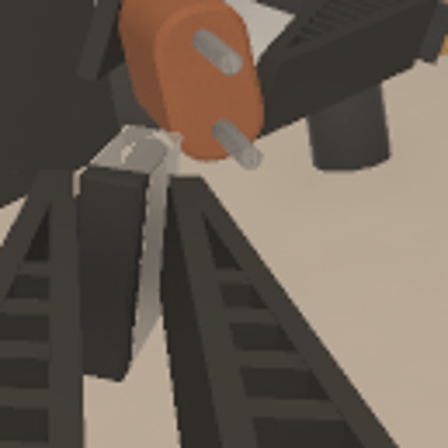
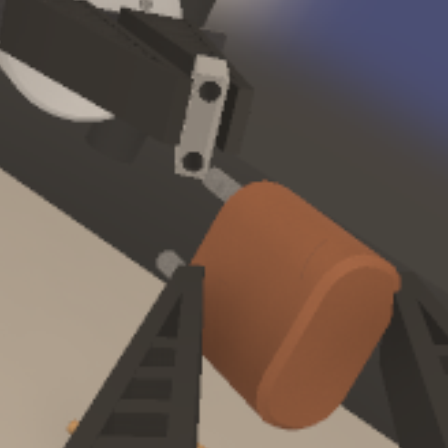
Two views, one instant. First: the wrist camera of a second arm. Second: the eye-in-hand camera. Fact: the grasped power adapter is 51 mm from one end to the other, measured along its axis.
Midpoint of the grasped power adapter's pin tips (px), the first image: [242, 112]
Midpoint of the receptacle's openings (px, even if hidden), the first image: [144, 220]
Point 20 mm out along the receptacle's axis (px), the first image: [173, 179]
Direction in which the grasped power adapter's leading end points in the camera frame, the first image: [0.19, 0.30, -0.93]
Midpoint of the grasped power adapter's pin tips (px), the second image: [188, 218]
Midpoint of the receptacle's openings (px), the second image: [201, 127]
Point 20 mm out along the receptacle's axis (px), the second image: [202, 152]
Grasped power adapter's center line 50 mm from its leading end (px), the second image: [332, 347]
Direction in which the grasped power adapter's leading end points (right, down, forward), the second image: [-0.49, -0.41, 0.77]
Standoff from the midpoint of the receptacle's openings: 63.4 mm
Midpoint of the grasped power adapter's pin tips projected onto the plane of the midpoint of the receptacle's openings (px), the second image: [188, 123]
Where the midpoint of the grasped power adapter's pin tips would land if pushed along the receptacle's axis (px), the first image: [168, 223]
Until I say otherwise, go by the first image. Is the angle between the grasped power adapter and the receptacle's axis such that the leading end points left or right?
Right
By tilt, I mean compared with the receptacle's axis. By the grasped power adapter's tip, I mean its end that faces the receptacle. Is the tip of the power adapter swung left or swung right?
It's swung right.
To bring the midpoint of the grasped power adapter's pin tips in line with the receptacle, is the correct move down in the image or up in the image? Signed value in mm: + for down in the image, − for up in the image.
0.0
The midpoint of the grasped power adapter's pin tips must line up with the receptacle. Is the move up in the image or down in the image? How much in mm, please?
0.0 mm
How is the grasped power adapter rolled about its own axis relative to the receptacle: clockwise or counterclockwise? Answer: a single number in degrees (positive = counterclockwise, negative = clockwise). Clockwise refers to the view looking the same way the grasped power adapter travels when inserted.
-18
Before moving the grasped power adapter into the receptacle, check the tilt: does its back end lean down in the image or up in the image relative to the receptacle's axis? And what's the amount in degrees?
Up, 3°
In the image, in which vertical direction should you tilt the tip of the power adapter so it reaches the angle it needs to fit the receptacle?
Up
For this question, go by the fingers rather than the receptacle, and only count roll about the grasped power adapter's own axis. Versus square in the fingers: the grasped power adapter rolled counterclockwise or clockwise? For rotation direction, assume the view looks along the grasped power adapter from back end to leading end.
Clockwise
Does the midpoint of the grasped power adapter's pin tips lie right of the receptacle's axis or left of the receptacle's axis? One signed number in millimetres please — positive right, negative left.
3.5
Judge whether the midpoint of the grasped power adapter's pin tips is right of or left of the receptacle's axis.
Right
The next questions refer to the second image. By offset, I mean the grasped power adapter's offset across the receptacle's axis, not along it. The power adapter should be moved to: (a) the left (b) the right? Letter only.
b
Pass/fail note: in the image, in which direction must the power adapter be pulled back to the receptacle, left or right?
Right
